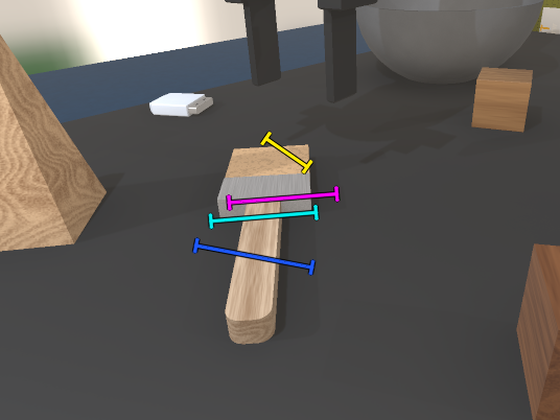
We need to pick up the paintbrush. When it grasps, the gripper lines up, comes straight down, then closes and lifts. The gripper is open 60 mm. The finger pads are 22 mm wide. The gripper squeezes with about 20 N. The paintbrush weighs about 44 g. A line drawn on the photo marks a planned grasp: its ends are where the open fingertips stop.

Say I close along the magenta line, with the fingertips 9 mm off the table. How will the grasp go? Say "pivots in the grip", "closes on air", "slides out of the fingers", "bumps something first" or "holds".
bumps something first
